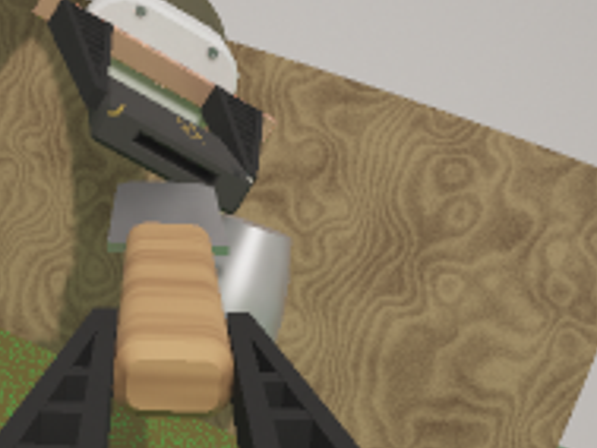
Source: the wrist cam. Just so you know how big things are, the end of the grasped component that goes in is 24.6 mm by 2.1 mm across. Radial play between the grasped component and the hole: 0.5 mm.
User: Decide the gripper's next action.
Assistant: Tilt the grasped component's back end 4.9 degrees right, pivoting on its tip. Roll it 28.4 degrees clockwise, as seen from its back end. Shift the grasped component 5 mm right and 2 mm up in the image. Then push it straight in.
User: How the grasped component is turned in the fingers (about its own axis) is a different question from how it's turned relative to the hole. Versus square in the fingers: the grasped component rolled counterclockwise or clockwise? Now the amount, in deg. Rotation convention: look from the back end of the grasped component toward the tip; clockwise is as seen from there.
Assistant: 0.0 degrees
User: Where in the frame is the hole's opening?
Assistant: (176,159)
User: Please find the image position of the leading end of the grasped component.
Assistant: (165,183)
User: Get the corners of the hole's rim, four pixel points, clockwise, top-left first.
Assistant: (139,132), (217,177), (211,186), (133,142)
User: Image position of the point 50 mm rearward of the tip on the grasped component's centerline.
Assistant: (167,234)
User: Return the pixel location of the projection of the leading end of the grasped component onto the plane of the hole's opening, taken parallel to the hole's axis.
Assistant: (158,168)
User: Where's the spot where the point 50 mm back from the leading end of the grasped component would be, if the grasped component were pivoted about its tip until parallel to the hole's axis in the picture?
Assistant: (187,237)
